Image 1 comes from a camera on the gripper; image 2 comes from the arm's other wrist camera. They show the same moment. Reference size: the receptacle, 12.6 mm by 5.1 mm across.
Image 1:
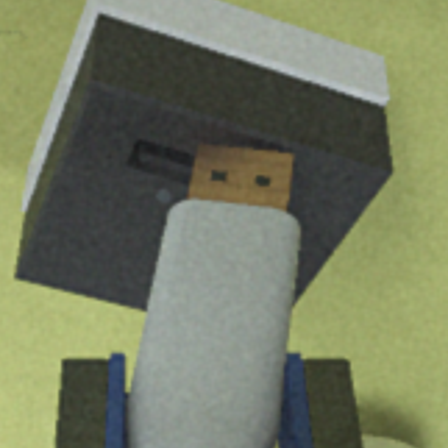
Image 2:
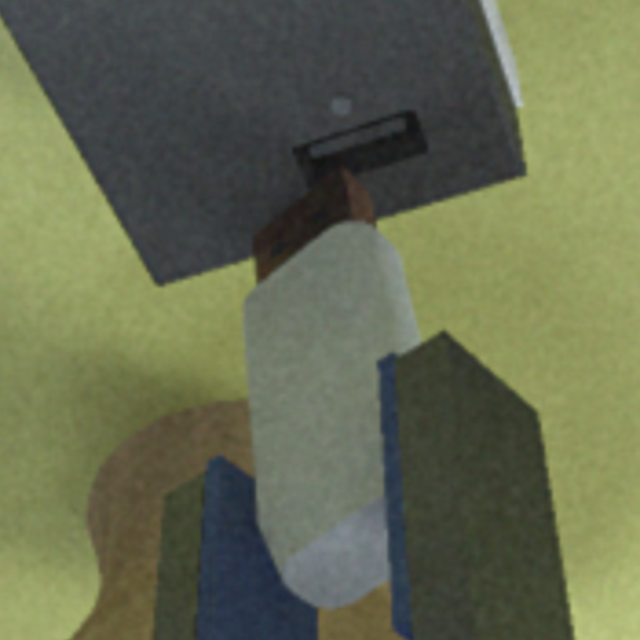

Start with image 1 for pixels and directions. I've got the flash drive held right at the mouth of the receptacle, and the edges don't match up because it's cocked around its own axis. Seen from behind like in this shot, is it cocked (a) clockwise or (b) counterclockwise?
b
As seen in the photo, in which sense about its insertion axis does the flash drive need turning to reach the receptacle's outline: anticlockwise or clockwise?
clockwise
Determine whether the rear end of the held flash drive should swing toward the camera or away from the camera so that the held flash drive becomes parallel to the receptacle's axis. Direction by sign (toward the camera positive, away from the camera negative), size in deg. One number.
-3
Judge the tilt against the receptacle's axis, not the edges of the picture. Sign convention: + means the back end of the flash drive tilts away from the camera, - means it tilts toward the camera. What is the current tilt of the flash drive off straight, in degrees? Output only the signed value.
-3
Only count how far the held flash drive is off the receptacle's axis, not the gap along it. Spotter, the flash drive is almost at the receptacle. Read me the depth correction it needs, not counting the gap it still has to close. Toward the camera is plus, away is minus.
-1.9 mm
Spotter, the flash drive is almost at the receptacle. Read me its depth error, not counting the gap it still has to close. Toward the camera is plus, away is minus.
+1.9 mm
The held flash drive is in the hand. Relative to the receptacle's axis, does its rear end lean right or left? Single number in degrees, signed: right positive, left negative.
-7
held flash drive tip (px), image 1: [244, 161]
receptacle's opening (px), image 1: [178, 166]
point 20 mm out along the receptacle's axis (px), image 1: [173, 288]
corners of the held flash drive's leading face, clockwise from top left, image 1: [197, 142], [294, 152], [291, 180], [196, 169]
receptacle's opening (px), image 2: [360, 149]
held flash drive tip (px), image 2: [309, 215]
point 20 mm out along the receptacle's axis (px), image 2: [359, 275]
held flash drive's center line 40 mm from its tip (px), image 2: [353, 492]
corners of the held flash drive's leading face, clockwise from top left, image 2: [250, 237], [340, 163], [370, 192], [280, 264]
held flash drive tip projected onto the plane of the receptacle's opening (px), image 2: [310, 209]
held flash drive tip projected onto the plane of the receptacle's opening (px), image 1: [244, 156]
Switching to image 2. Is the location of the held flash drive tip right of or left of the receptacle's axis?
left
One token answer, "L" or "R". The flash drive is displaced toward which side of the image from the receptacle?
L
